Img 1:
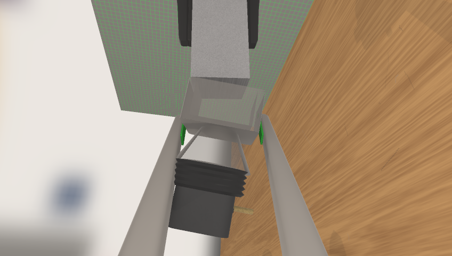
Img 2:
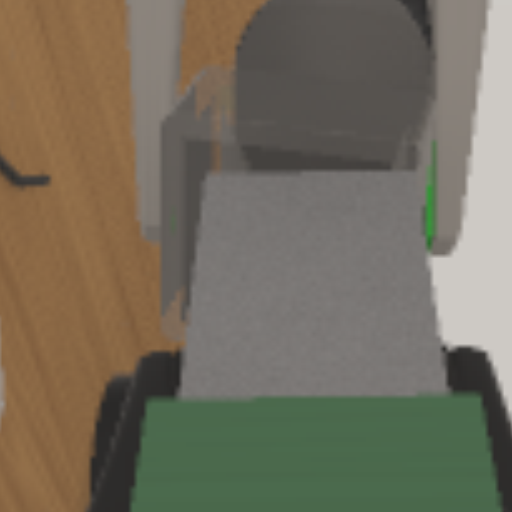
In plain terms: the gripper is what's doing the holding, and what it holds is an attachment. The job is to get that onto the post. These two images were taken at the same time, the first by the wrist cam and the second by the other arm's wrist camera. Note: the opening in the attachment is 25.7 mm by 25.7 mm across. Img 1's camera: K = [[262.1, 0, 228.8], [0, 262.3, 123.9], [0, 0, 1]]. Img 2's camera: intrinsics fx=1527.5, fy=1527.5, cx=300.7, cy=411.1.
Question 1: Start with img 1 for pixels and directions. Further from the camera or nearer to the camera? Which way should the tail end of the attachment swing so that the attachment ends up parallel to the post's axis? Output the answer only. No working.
Nearer

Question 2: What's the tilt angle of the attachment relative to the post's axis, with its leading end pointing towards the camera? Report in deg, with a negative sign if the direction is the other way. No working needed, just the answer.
2

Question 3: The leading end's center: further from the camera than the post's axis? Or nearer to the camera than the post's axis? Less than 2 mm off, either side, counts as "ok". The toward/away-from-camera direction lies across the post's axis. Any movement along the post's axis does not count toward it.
ok

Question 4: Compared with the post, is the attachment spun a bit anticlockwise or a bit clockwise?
anticlockwise

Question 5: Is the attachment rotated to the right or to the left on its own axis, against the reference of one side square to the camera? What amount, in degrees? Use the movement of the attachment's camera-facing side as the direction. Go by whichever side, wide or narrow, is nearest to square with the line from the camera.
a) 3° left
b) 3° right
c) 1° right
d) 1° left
a
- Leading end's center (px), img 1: (226, 95)
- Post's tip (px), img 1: (218, 89)
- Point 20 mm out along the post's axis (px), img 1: (219, 130)
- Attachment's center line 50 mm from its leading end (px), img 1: (204, 207)
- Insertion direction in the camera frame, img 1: [-0.02, -0.96, 0.26]
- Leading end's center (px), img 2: (282, 246)
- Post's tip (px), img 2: (311, 264)
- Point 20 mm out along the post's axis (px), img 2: (310, 194)
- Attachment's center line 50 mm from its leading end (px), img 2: (349, 109)
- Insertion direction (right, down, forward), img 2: [0.00, 0.55, -0.83]
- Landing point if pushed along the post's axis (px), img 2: (282, 259)
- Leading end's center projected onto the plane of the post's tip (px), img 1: (226, 88)
